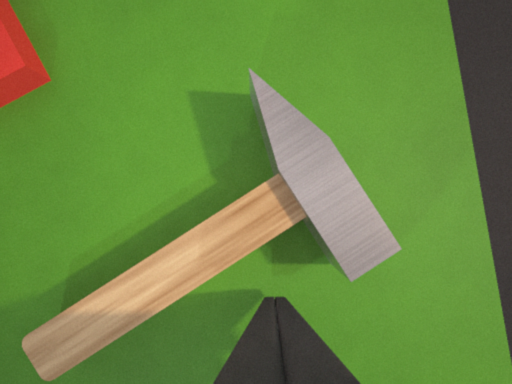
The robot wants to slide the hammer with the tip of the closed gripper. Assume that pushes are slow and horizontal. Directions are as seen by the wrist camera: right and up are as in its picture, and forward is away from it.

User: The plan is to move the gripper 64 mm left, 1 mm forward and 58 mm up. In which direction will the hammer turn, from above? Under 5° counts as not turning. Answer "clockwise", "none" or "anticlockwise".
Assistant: clockwise
